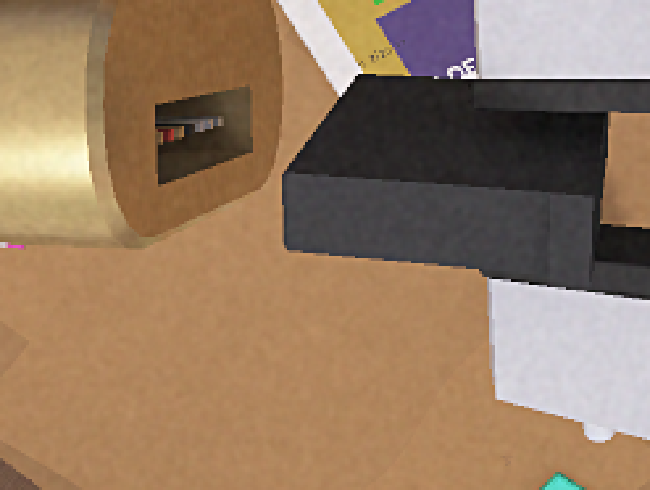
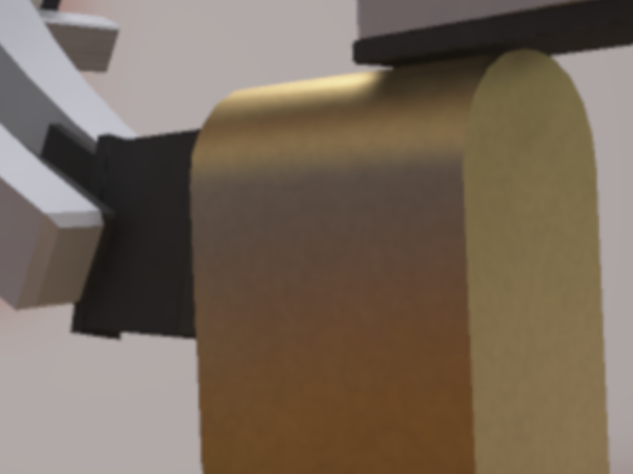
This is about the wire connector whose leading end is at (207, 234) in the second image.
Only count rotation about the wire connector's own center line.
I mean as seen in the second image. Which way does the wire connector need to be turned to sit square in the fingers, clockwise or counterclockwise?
Counterclockwise
